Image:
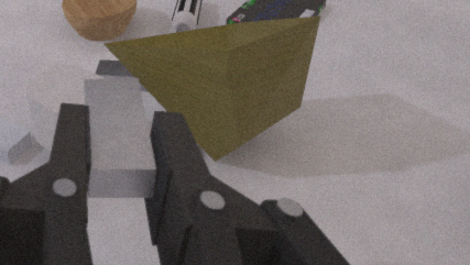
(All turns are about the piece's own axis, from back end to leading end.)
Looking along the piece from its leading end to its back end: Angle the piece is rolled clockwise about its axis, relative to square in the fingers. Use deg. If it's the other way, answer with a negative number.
7
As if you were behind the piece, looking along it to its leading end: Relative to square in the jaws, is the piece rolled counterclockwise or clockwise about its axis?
Counterclockwise
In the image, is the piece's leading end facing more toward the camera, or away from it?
Away
